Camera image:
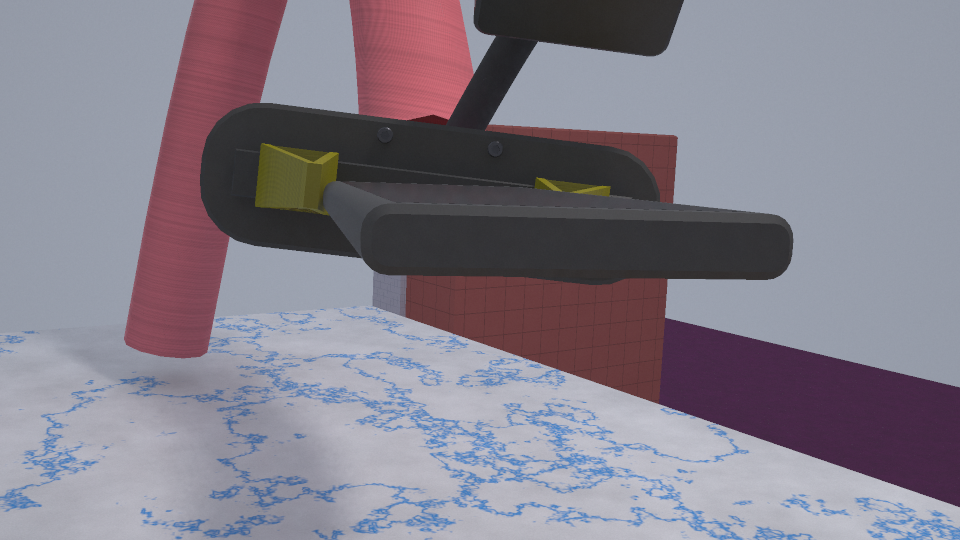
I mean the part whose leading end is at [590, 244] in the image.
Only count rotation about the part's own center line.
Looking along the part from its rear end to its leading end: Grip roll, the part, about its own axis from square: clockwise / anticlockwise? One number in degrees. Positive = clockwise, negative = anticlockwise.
+5
